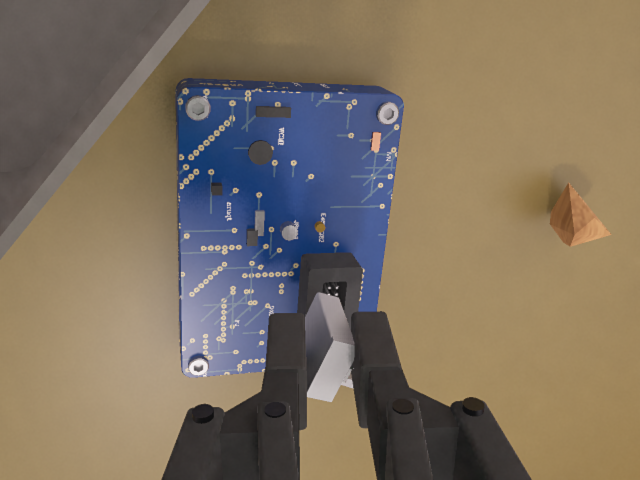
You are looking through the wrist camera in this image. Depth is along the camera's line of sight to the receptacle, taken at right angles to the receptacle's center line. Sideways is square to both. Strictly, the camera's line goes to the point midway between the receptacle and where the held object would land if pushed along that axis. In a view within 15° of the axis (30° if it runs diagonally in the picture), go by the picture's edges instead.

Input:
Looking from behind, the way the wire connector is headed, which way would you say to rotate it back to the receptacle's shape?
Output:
Counterclockwise.
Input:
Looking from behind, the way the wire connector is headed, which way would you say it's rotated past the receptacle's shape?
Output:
Clockwise.
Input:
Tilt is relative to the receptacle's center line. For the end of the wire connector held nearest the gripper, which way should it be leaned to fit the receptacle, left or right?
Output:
right
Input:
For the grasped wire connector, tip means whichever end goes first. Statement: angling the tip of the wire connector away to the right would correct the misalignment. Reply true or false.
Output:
false
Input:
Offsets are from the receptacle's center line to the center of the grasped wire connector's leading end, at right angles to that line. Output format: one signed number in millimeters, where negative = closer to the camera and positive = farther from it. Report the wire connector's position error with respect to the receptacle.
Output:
-3
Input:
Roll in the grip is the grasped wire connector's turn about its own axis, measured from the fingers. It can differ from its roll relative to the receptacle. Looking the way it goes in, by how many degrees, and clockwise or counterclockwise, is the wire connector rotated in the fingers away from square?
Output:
It's rotated 23° clockwise away from square.
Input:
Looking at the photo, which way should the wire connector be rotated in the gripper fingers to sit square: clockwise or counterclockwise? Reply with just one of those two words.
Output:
counterclockwise
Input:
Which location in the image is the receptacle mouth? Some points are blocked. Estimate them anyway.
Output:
[332, 307]
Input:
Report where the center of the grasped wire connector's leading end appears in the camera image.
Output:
[316, 318]
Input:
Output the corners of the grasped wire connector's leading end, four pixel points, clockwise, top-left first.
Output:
[317, 291], [339, 297], [316, 344], [294, 338]
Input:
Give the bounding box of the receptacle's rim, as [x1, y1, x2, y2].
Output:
[318, 281, 347, 333]
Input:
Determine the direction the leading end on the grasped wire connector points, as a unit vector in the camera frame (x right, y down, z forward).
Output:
[-0.17, -0.46, 0.87]
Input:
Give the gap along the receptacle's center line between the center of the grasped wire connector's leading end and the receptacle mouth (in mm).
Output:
6 mm
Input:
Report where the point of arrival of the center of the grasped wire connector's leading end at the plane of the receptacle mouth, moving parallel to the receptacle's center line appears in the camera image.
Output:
[311, 307]
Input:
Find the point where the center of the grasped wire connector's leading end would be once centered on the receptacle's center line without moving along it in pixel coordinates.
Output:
[338, 318]
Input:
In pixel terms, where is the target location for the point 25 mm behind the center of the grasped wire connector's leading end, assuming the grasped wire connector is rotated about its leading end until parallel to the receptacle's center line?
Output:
[339, 366]
